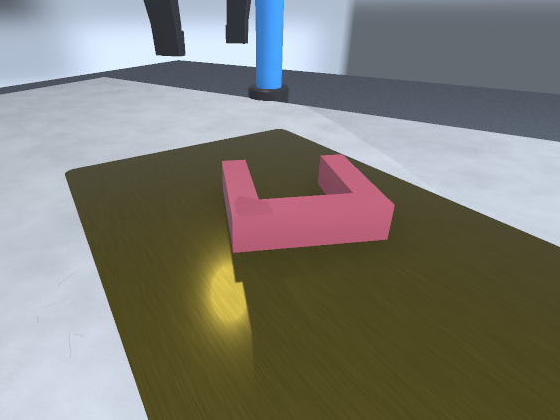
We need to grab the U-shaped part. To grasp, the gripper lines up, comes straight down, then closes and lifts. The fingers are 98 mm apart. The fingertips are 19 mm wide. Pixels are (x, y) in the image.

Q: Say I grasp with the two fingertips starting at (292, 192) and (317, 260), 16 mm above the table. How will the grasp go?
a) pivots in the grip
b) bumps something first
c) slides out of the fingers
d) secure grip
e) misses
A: d
